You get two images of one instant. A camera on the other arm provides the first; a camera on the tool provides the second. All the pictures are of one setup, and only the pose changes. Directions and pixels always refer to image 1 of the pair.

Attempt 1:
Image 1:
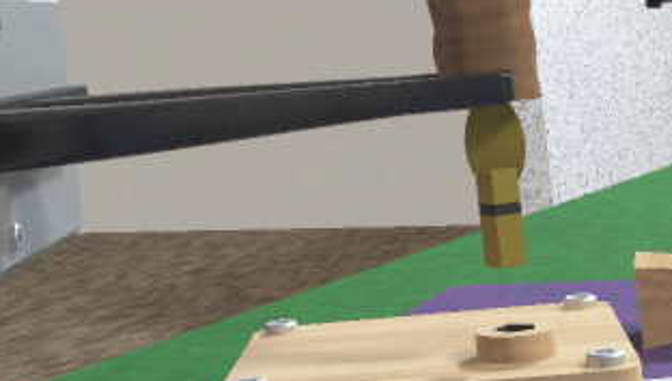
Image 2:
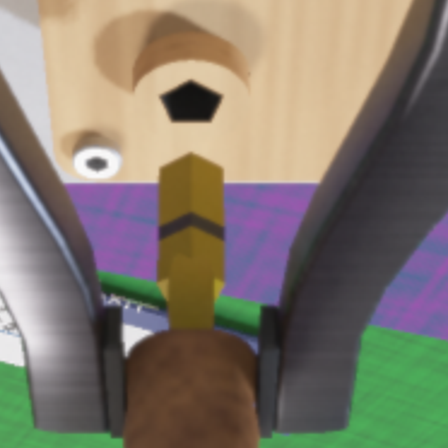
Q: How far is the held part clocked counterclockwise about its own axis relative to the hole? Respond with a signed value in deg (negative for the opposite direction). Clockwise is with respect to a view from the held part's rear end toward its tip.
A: 0
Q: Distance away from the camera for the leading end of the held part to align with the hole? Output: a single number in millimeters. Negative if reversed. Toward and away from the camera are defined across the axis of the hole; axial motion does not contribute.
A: 0.0
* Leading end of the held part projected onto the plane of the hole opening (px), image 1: (515,328)
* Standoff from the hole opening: 10.8 mm

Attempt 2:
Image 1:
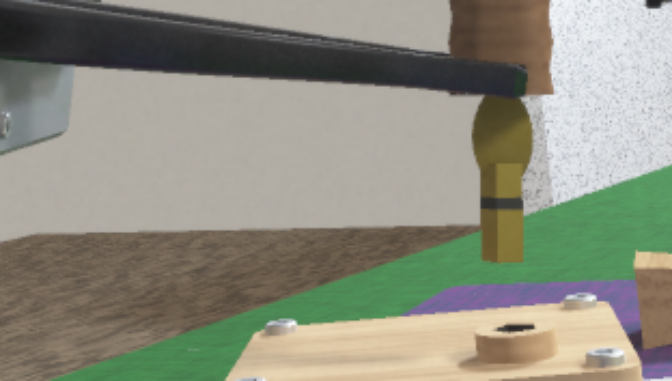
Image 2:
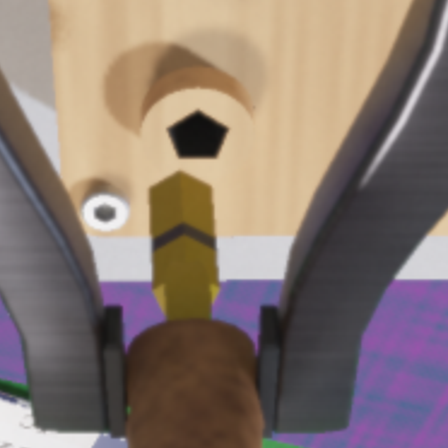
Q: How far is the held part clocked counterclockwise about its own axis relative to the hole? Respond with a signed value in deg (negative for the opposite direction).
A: 0
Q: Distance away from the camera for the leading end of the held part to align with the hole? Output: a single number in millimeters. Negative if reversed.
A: 2.2
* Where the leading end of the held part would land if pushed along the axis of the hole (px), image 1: (512,330)
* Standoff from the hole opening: 11.9 mm

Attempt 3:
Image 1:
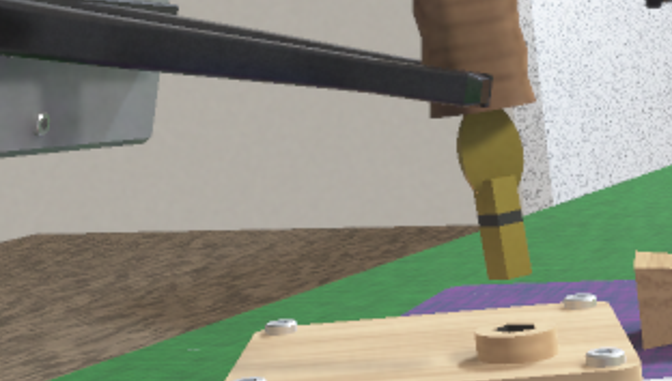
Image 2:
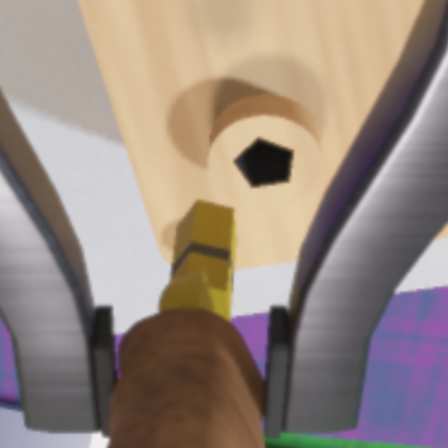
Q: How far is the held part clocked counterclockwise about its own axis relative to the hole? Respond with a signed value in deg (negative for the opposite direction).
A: 9
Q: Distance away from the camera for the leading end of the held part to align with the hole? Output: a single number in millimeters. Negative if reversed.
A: 6.5
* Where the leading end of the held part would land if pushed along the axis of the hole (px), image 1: (517,335)
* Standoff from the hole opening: 10.0 mm

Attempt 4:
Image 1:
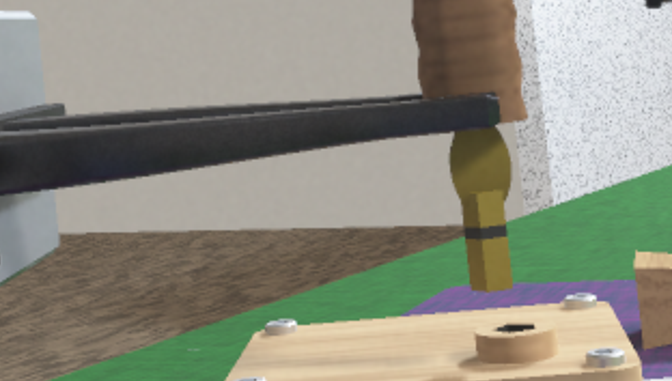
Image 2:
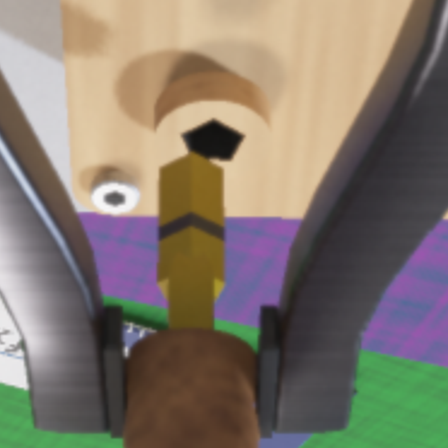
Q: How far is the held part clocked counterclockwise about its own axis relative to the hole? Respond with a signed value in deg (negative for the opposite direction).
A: 1
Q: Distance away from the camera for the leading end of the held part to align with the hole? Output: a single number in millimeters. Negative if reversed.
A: 2.6
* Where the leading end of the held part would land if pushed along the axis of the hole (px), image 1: (498,332)
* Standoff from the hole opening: 7.5 mm
